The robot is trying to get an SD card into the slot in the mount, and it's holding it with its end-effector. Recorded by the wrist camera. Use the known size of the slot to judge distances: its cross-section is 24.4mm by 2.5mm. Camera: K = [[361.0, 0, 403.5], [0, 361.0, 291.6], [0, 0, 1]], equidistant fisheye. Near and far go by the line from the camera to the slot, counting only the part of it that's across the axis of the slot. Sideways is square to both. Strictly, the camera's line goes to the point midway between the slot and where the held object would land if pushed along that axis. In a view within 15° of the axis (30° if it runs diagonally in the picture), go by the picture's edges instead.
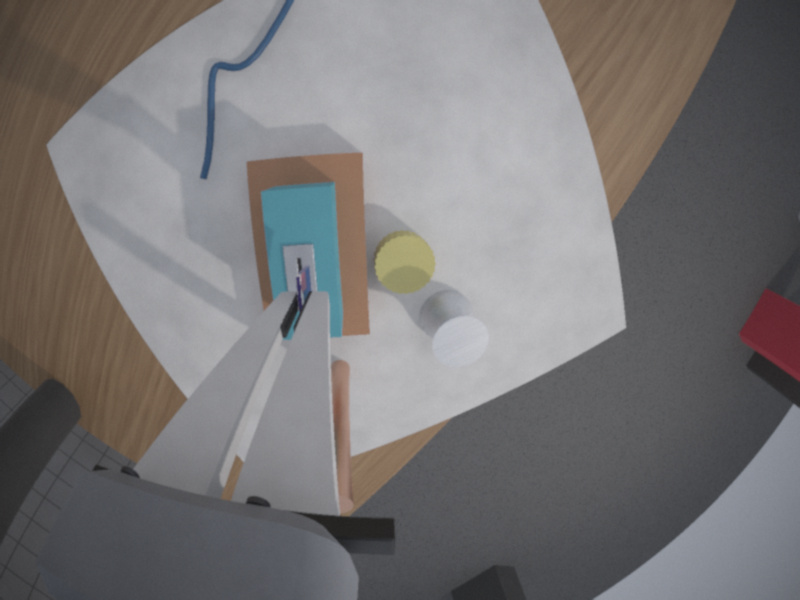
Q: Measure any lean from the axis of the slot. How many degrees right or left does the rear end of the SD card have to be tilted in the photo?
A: 3.4° right.

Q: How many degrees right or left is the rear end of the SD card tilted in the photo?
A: 3.4° left.

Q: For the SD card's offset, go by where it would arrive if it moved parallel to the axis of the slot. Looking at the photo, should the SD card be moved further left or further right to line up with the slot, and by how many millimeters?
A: Further left, 6 mm

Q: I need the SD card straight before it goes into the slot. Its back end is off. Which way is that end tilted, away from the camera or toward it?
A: Toward the camera.
